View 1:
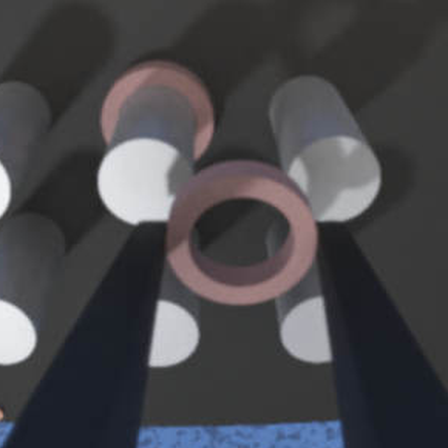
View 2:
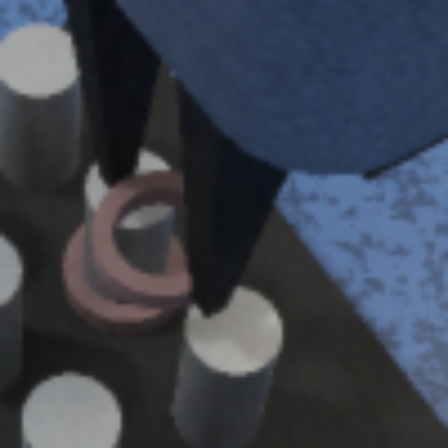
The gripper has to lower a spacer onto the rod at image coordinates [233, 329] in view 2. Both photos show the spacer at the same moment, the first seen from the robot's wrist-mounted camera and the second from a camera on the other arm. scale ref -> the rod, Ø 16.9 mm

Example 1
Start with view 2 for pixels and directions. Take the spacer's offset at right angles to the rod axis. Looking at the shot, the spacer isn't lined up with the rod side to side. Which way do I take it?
Right
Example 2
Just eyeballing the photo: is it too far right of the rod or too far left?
It's too far left.
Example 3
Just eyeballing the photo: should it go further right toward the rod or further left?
It should go further right.
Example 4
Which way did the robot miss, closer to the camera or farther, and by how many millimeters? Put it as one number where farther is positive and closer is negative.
+9.8 mm
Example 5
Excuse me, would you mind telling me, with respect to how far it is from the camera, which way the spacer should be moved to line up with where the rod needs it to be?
Nearer the camera
